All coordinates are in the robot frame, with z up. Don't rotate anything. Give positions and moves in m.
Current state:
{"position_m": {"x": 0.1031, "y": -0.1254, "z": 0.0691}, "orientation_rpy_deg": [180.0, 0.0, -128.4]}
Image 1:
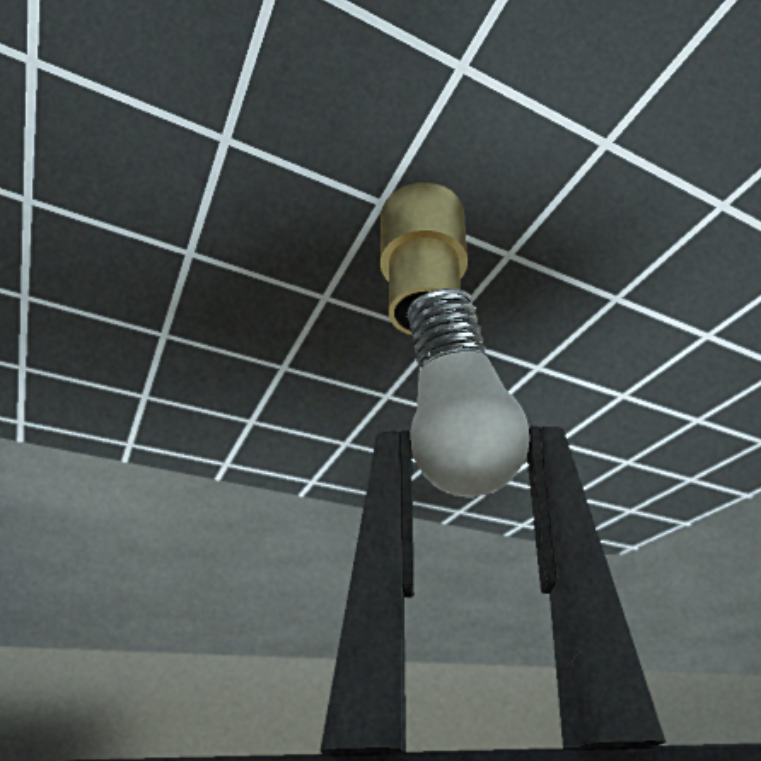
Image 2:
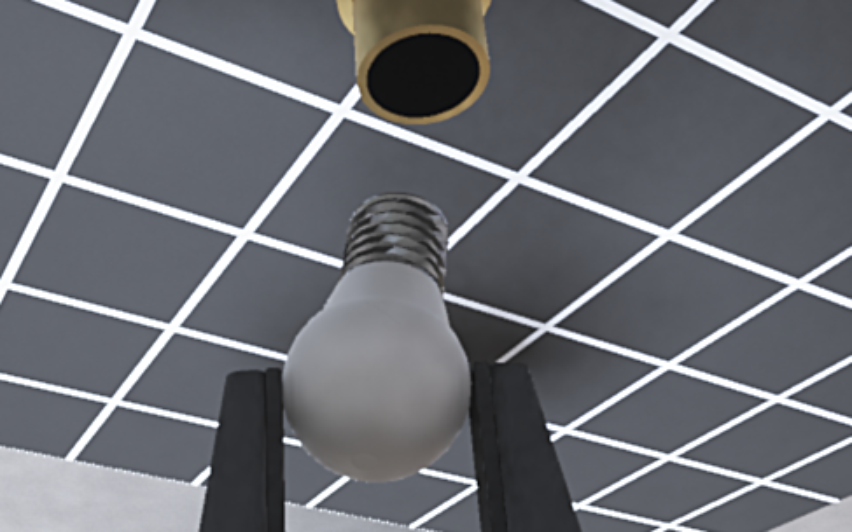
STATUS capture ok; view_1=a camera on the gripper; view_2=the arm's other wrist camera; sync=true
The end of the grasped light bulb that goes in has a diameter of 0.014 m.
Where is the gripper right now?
{"x": 0.1031, "y": -0.1254, "z": 0.0691}
